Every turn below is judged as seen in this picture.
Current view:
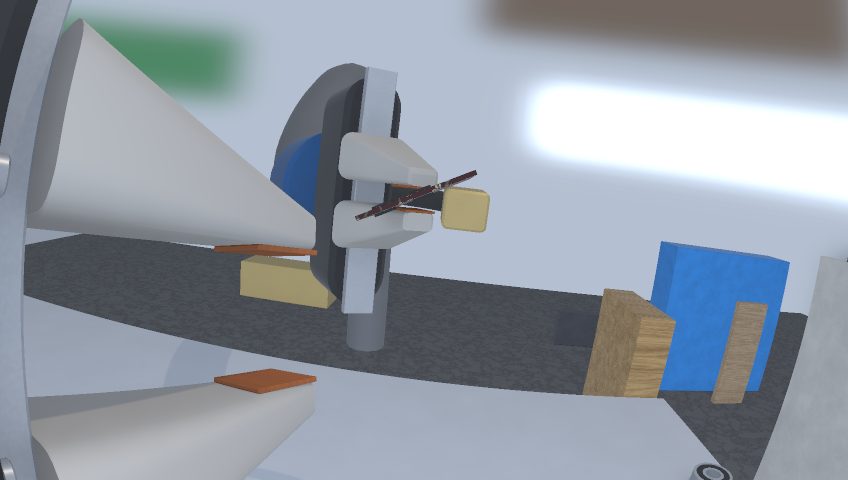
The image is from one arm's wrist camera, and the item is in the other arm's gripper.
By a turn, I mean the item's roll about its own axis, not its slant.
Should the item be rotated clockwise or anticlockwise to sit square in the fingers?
Clockwise
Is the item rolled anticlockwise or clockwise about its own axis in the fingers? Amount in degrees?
Anticlockwise, 27°
